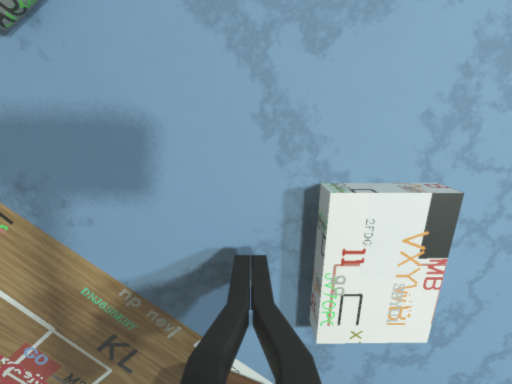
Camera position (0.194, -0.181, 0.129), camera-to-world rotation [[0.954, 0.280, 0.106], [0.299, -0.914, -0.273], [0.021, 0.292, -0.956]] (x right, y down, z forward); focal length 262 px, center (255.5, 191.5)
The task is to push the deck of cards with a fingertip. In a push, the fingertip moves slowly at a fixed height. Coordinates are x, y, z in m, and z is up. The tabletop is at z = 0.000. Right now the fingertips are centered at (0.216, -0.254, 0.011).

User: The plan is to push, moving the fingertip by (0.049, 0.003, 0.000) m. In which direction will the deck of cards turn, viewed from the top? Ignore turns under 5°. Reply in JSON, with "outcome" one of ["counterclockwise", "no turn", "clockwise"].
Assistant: {"outcome": "counterclockwise"}

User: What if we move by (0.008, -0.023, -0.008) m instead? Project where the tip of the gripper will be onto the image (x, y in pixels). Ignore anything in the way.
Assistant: (251, 297)

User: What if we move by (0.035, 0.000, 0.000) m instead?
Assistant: (312, 283)

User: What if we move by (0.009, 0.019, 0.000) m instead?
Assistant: (278, 239)

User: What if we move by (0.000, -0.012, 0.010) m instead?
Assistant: (243, 298)

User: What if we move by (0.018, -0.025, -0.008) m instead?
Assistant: (267, 302)
